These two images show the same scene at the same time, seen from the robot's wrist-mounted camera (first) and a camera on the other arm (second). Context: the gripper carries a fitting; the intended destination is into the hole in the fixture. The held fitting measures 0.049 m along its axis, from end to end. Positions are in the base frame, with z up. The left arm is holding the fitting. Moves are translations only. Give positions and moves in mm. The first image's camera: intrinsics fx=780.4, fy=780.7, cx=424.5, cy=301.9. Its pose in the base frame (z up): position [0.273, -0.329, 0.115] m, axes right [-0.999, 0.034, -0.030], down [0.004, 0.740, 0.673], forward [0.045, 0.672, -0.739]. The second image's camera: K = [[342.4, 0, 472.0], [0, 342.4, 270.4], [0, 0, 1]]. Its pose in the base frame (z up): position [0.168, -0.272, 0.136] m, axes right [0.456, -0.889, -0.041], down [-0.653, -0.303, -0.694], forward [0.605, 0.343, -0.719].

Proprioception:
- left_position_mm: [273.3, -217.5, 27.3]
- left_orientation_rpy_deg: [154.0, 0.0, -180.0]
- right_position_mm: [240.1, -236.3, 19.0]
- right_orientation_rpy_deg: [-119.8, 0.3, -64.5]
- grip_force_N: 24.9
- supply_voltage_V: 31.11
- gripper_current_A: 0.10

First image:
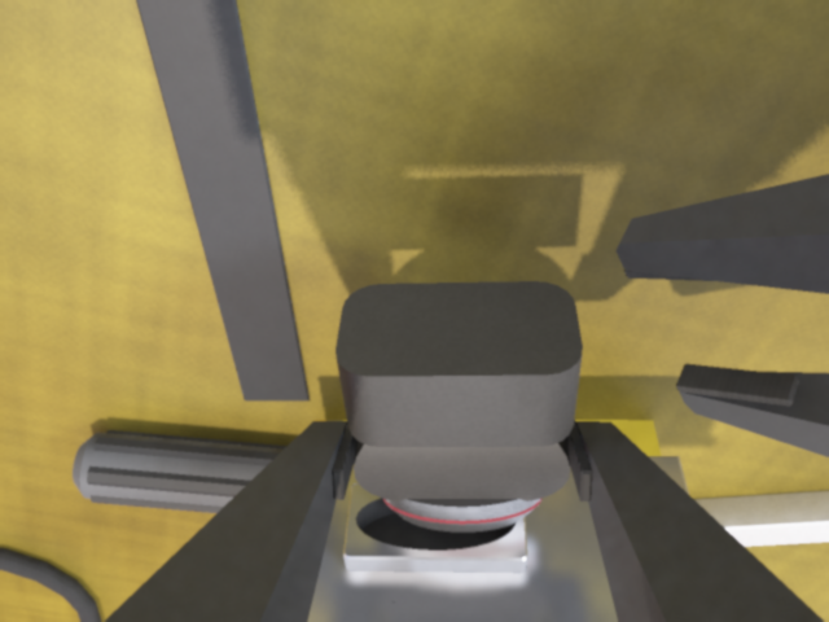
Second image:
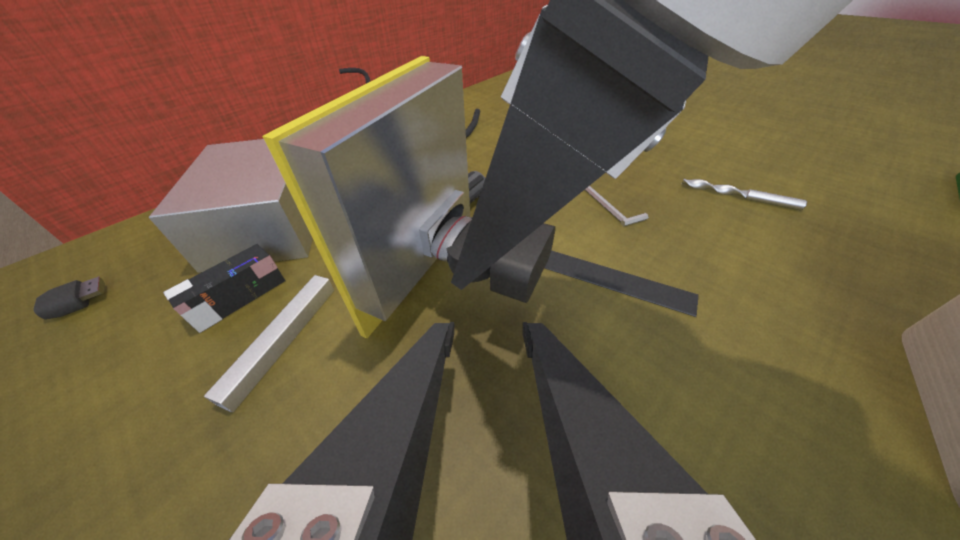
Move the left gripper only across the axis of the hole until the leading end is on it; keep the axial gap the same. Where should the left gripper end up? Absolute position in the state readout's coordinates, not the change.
[278.5, -217.5, 29.7]
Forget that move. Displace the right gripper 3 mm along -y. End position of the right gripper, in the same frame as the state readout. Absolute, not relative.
[240.1, -239.3, 19.0]
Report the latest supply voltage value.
31.11 V
